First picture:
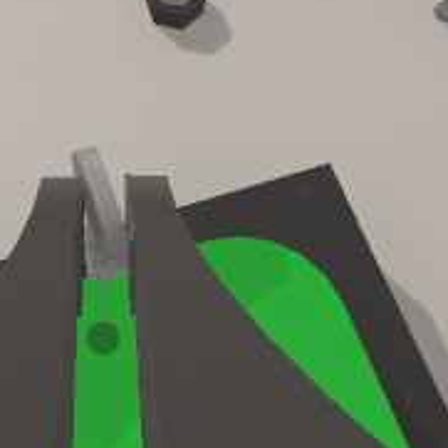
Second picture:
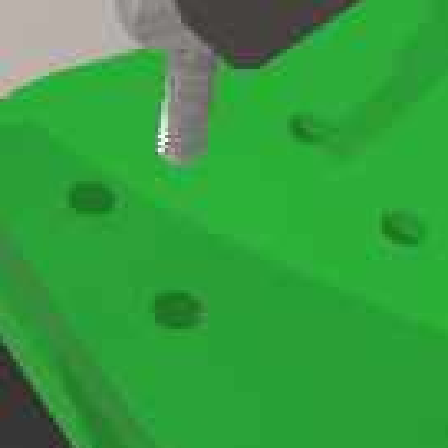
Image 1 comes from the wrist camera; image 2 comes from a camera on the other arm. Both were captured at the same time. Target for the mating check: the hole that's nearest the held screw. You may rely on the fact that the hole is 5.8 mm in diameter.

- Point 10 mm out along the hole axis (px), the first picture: (103,317)
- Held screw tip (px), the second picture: (179,148)
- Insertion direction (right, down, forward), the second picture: [-0.10, 0.82, 0.57]
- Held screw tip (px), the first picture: (102,268)
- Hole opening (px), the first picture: (103,338)
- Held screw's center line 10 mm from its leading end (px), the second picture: (192,72)
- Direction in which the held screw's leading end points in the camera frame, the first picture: [0.00, 0.53, 0.84]
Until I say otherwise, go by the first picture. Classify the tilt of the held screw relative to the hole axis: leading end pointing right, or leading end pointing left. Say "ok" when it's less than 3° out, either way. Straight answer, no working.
ok
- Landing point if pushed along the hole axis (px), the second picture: (152,312)
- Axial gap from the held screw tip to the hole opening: 24.0 mm
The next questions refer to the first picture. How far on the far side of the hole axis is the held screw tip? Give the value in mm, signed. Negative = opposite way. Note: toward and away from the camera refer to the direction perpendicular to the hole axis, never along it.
2.8
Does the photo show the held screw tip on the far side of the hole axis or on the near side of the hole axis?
Far side
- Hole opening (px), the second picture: (176,310)
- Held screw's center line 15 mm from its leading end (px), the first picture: (101,228)
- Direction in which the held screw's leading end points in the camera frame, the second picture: [-0.10, 0.81, 0.57]
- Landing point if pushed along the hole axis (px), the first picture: (103,322)
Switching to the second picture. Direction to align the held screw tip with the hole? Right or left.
Right
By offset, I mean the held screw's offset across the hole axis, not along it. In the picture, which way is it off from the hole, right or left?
left
